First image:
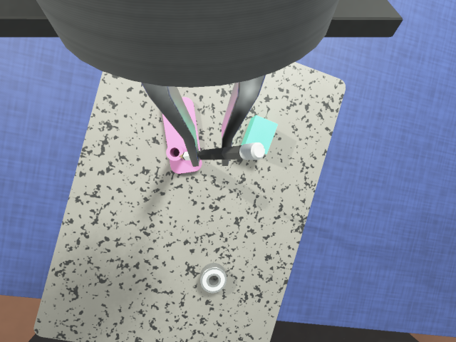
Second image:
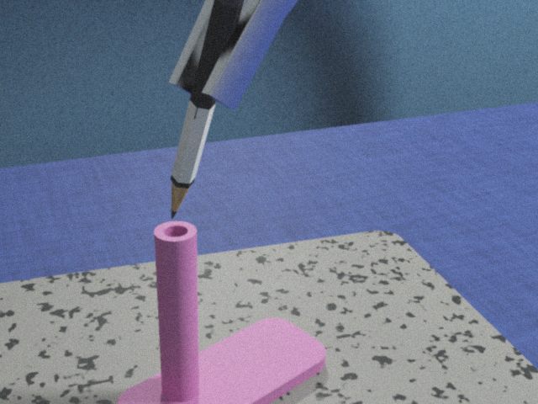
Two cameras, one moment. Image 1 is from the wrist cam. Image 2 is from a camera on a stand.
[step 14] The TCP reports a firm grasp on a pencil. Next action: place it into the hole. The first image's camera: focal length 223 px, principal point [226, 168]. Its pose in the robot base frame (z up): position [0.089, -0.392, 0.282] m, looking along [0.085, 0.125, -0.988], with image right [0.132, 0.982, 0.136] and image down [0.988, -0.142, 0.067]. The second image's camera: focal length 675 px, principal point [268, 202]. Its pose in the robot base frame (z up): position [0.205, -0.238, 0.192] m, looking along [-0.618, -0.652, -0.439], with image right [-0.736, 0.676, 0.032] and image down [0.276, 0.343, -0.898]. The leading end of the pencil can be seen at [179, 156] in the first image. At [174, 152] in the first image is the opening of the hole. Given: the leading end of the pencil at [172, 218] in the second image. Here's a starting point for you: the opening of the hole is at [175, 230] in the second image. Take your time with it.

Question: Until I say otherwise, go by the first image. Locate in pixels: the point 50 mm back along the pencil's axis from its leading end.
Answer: [203, 154]
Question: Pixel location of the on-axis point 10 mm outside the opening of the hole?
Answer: [173, 152]
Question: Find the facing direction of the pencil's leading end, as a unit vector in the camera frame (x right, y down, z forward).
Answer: [-0.50, -0.02, 0.87]
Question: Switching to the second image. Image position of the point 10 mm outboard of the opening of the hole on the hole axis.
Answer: [174, 205]
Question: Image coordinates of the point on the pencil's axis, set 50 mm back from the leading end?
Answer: [203, 99]
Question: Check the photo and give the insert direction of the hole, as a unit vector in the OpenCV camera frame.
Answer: [-0.03, 0.90, 0.44]
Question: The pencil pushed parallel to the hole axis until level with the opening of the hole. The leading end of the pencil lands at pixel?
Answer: [173, 239]
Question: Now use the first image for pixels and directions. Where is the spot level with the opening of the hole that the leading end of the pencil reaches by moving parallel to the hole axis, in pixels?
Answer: [180, 156]
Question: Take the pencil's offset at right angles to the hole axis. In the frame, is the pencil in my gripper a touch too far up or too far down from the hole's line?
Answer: down
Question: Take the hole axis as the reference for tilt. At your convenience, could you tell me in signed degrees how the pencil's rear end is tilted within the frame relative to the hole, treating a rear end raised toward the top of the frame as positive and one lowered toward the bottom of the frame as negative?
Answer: +2°
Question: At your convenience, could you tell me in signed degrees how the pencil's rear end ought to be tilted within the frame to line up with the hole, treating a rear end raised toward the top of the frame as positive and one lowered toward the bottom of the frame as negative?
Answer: -2°
